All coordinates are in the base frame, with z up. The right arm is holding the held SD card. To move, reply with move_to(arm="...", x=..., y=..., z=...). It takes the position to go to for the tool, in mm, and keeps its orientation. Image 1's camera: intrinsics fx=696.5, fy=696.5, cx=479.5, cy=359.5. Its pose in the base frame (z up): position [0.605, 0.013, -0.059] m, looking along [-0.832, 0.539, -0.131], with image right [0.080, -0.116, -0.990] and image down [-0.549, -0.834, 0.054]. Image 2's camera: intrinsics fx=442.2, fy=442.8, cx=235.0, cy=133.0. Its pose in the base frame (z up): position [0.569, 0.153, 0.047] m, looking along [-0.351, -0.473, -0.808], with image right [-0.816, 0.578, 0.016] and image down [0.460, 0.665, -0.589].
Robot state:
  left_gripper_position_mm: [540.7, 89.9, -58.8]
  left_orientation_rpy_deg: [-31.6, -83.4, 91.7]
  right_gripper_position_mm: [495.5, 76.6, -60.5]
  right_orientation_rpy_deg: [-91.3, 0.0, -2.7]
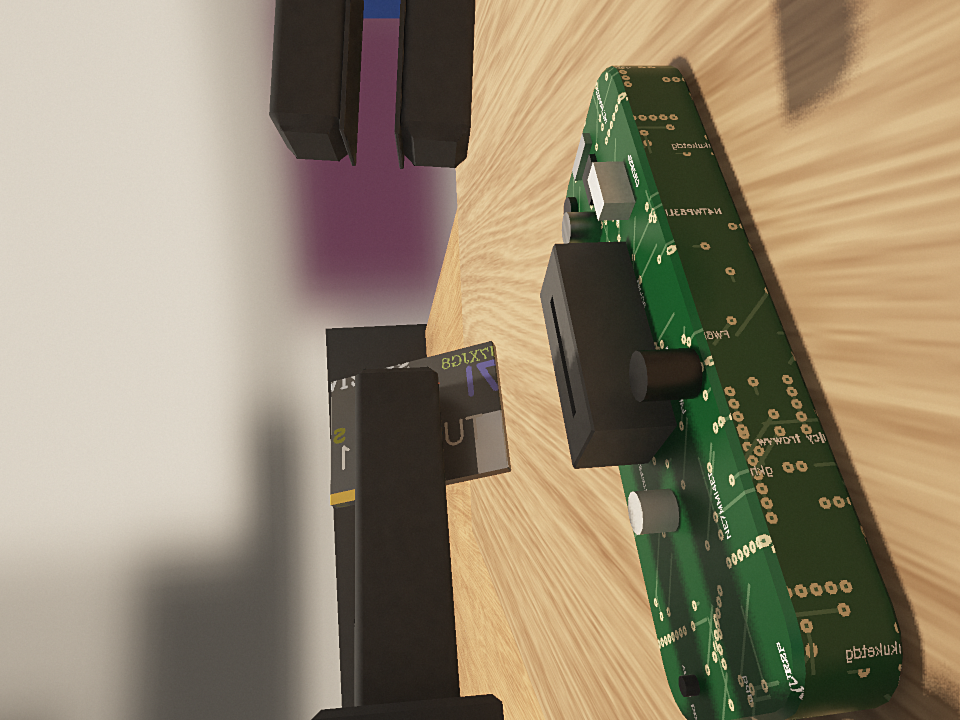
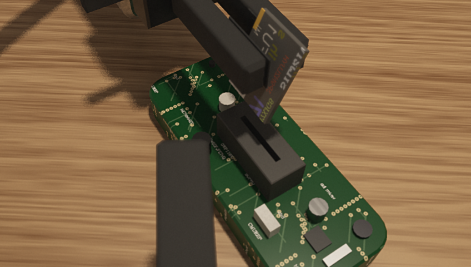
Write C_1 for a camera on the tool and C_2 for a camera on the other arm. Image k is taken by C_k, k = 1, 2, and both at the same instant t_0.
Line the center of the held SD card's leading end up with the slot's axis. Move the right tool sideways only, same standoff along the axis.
move_to(arm="right", x=495.9, y=85.6, z=-60.5)
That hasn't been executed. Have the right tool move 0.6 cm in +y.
move_to(arm="right", x=495.5, y=82.6, z=-60.5)
